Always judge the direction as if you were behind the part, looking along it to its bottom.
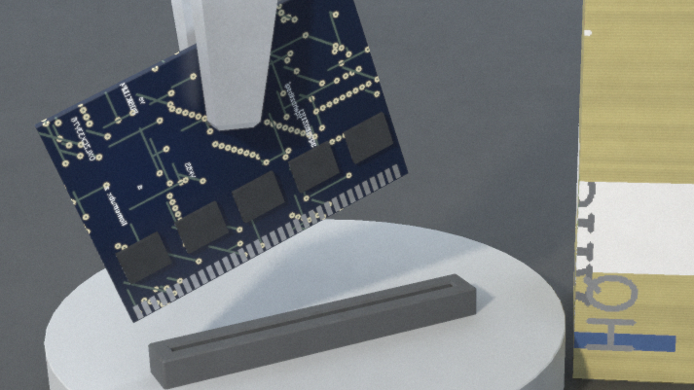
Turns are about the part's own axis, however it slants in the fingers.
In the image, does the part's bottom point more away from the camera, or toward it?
away

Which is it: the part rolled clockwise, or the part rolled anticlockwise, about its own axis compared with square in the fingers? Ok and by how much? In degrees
clockwise, 2°
